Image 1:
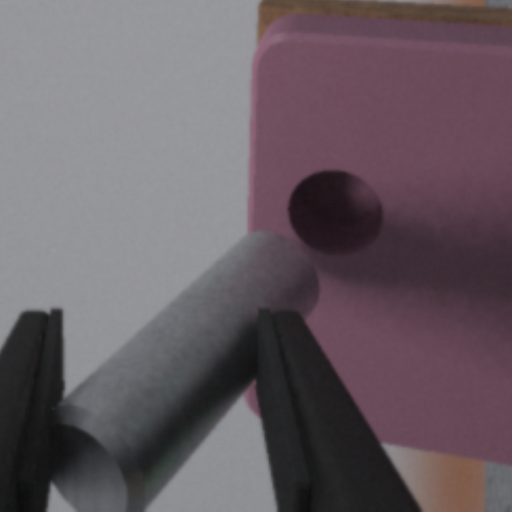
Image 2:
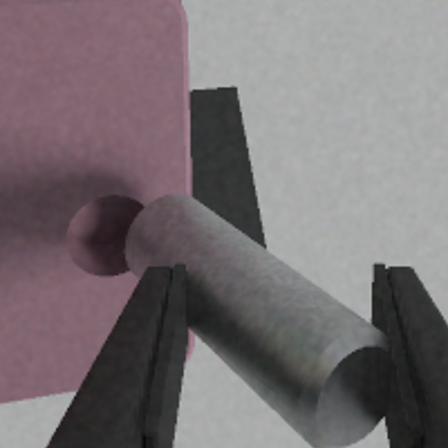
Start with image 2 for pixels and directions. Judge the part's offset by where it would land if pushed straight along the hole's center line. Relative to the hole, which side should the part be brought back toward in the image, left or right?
Left
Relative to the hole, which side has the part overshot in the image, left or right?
Right
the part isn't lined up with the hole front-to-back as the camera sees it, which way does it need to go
back, away from the camera
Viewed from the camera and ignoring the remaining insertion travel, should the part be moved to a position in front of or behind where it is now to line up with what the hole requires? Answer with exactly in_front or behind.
behind
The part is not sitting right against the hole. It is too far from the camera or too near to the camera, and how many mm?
Too near to the camera, by 4 mm.
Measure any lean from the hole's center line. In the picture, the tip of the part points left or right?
left
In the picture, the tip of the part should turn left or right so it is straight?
right
